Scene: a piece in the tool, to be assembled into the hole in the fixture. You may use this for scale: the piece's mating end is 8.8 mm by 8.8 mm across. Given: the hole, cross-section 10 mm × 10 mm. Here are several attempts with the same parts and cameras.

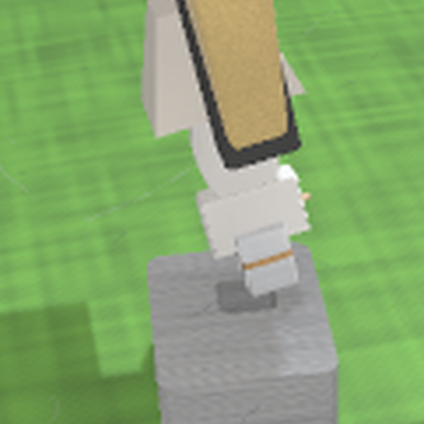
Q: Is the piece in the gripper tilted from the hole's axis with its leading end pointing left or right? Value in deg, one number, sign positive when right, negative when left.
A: 10
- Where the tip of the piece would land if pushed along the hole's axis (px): (270, 285)
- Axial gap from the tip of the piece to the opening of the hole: 1.5 mm

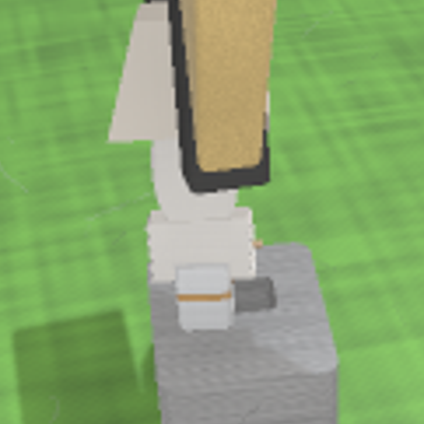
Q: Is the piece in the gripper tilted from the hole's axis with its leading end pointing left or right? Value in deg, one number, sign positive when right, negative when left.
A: 0
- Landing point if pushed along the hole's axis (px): (208, 325)
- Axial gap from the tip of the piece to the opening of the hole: 1.7 mm

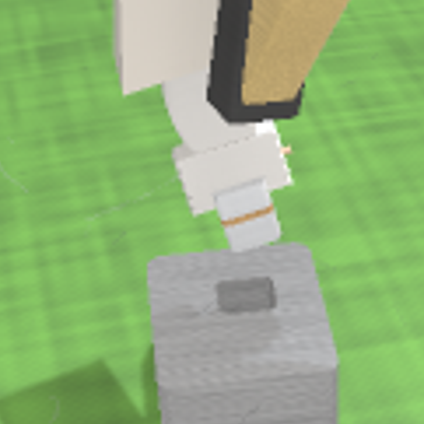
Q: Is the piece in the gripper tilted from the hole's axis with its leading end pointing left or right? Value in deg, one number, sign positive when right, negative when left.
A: 12
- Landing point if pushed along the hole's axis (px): (256, 294)
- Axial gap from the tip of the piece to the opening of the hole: 12.5 mm

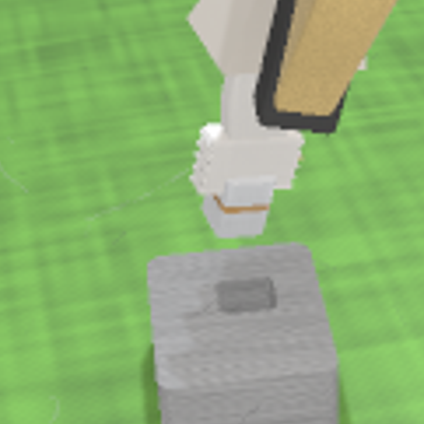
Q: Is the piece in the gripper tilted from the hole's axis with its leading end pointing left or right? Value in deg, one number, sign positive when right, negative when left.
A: -14
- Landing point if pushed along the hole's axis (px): (235, 273)
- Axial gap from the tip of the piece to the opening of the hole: 10.9 mm

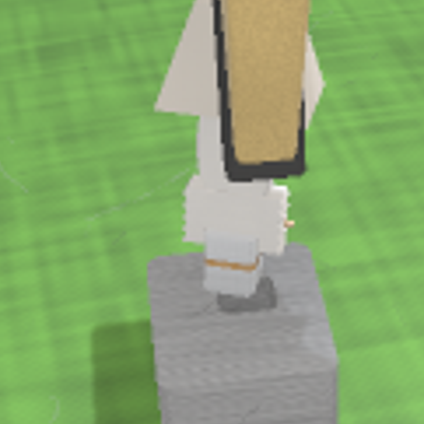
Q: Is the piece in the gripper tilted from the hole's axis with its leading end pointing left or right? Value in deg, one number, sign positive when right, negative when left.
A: -5
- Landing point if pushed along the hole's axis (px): (233, 284)
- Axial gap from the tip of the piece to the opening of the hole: 0.6 mm

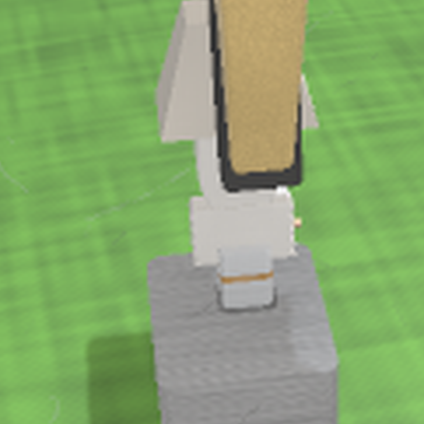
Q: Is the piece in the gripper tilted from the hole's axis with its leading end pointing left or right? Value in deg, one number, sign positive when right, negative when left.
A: 0
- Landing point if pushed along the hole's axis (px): (246, 295)
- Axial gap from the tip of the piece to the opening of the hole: 0.4 mm

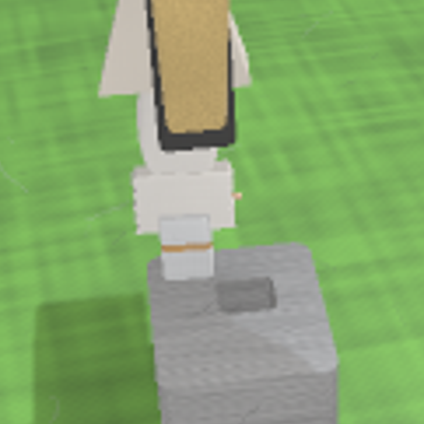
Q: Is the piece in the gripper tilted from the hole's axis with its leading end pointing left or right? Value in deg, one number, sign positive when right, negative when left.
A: -1
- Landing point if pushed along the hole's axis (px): (189, 277)
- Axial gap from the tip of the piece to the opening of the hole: 1.9 mm

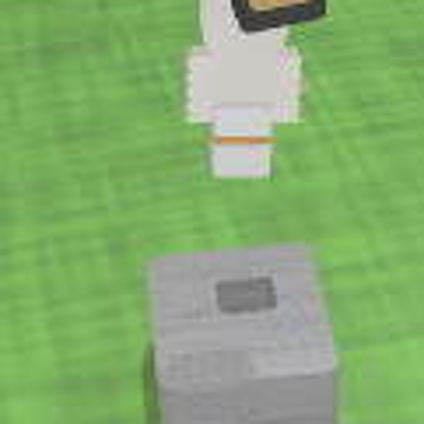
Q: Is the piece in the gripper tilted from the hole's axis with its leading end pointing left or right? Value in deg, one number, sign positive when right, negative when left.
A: -5
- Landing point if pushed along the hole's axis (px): (249, 323)
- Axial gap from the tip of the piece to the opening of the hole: 30.5 mm
